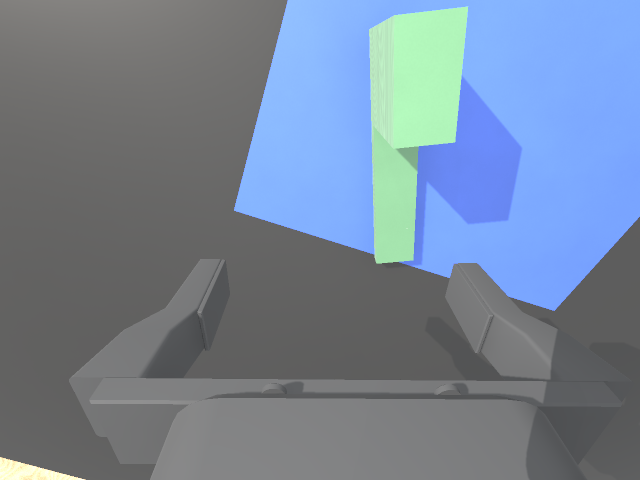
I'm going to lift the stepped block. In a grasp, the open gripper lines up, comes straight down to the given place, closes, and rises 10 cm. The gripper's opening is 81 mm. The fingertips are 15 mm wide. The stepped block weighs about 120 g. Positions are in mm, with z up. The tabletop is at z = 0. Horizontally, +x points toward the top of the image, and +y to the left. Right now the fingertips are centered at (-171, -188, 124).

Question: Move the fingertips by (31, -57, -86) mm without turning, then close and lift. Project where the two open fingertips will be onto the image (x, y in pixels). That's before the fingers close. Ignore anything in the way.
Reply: (362, 138) and (508, 142)

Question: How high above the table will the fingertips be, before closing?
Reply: 38 mm

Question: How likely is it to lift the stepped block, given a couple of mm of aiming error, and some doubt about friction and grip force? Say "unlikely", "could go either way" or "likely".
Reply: could go either way

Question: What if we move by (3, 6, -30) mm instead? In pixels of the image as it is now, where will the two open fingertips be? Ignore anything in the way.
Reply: (230, 230) and (413, 233)

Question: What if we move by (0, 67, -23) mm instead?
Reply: (81, 246) and (273, 249)

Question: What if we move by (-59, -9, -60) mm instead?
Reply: (279, 299) and (411, 301)

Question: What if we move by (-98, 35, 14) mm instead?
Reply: (174, 467) and (346, 467)

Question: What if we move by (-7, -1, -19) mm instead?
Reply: (242, 266) and (431, 269)

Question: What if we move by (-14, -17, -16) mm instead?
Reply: (280, 281) and (467, 284)

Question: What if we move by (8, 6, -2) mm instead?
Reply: (208, 255) and (434, 259)

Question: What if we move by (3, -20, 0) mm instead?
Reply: (281, 269) and (504, 272)
